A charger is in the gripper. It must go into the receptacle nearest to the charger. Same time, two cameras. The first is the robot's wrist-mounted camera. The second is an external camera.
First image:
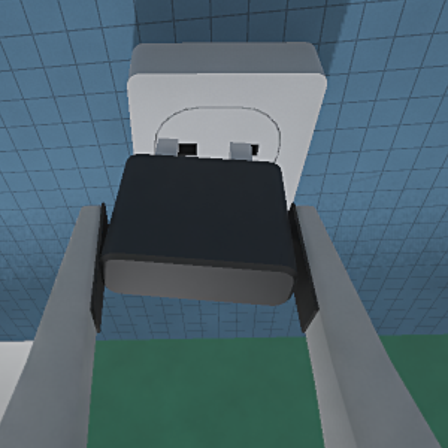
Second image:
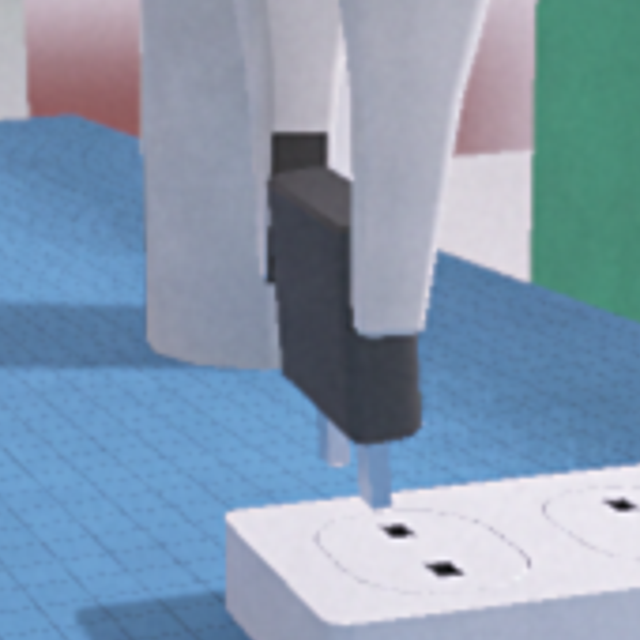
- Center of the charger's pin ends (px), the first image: (203, 145)
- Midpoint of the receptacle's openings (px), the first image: (216, 149)
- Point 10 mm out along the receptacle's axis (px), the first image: (217, 168)
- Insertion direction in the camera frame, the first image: [0.03, -0.77, 0.63]
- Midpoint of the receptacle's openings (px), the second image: (420, 549)
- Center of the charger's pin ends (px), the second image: (354, 482)
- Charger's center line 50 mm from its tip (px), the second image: (336, 221)
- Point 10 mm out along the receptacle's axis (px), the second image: (420, 499)
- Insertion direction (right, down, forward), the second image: [0.02, 0.97, 0.22]
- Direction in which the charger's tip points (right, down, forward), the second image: [0.10, 0.95, 0.30]
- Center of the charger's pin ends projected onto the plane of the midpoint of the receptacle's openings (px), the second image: (354, 568)
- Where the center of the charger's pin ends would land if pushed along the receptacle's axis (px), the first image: (202, 112)
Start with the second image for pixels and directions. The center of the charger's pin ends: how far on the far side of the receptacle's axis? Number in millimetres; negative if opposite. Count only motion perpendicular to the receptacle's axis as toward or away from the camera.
-11.3
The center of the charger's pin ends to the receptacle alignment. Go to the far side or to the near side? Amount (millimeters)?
Far side, 11.3 mm
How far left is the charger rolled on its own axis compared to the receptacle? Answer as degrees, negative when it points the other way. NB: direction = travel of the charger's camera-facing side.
1
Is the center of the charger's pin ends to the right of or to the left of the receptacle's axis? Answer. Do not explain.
Left
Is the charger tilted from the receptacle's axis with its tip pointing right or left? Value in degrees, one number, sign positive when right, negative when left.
4
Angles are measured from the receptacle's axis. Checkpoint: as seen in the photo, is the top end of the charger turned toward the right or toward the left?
left
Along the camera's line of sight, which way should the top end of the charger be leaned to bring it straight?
Away from the camera
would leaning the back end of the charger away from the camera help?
yes
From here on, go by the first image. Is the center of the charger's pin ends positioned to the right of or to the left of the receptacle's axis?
Left
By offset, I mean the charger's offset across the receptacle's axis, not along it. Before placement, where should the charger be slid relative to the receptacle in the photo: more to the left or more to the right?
It should be slid more to the right.
